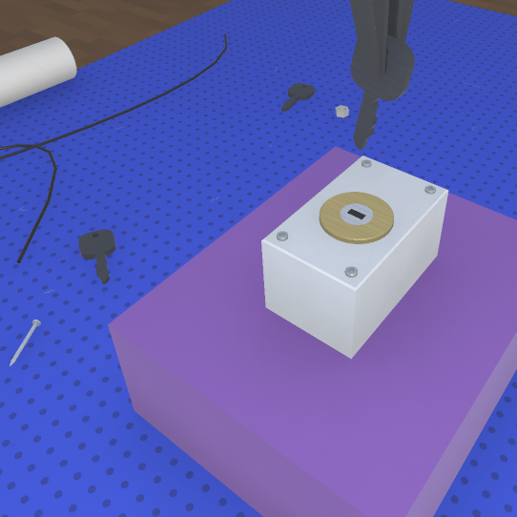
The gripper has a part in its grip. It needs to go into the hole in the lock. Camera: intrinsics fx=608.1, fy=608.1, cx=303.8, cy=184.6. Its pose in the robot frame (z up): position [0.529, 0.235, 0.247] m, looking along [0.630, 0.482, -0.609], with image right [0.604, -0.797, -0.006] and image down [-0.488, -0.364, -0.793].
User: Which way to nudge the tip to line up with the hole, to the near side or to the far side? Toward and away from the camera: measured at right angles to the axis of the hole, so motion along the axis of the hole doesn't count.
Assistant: near side

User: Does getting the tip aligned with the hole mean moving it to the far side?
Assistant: no

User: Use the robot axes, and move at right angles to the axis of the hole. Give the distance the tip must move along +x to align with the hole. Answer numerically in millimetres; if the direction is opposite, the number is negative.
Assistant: -4

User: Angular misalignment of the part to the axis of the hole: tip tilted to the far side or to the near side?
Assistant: far side

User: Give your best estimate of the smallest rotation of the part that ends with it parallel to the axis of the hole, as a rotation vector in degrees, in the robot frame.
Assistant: [-9, -2, 0]

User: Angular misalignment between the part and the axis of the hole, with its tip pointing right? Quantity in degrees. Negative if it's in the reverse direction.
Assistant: -8.8

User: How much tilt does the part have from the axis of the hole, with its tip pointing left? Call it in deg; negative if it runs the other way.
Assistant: 8.8

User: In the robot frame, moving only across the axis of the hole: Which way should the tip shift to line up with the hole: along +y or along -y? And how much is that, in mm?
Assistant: -y, 2 mm

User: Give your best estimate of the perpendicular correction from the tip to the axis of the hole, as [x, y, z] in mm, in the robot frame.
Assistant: [-3.7, -2.2, 0.0]

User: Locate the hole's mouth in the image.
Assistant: (356, 214)

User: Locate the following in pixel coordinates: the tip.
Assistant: (360, 147)

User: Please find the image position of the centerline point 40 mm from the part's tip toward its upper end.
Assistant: (386, 46)

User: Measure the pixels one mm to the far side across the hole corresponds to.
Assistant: 1.7

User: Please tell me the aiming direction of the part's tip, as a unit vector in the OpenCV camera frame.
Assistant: [-0.14, 0.75, 0.65]

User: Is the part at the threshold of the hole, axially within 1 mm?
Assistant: no

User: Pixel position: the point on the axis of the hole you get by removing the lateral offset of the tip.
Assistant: (360, 154)

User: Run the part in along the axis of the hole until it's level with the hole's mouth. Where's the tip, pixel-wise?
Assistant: (357, 206)

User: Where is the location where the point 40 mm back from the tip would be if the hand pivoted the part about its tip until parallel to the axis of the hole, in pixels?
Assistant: (367, 41)
